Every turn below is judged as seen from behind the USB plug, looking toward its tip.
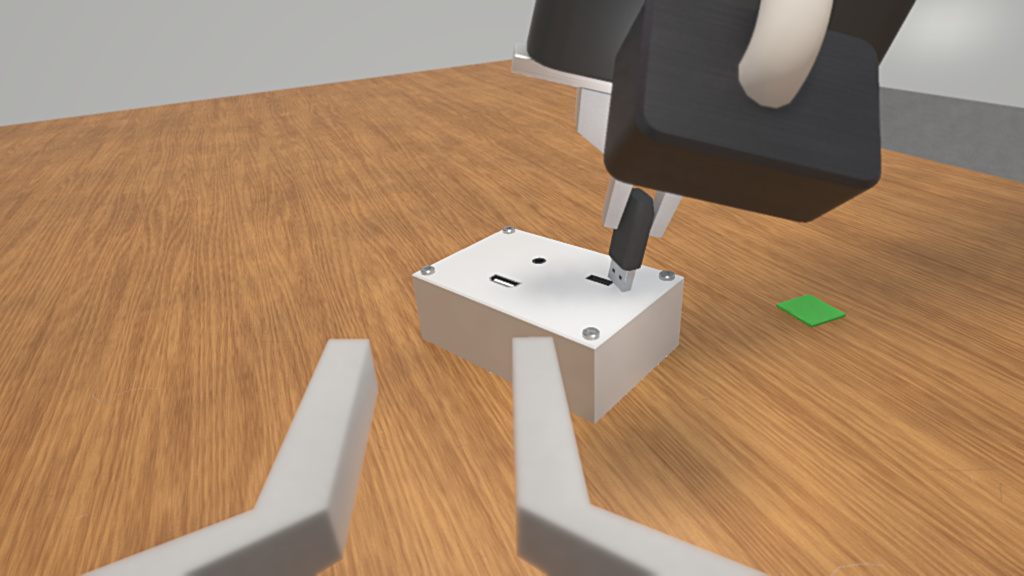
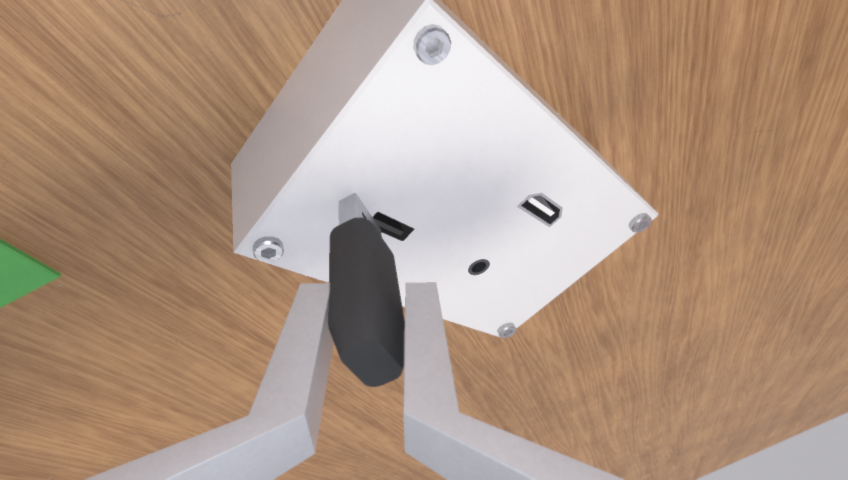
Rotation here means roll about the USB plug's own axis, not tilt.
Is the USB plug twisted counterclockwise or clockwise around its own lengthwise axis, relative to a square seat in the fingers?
counterclockwise
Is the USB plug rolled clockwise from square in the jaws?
no
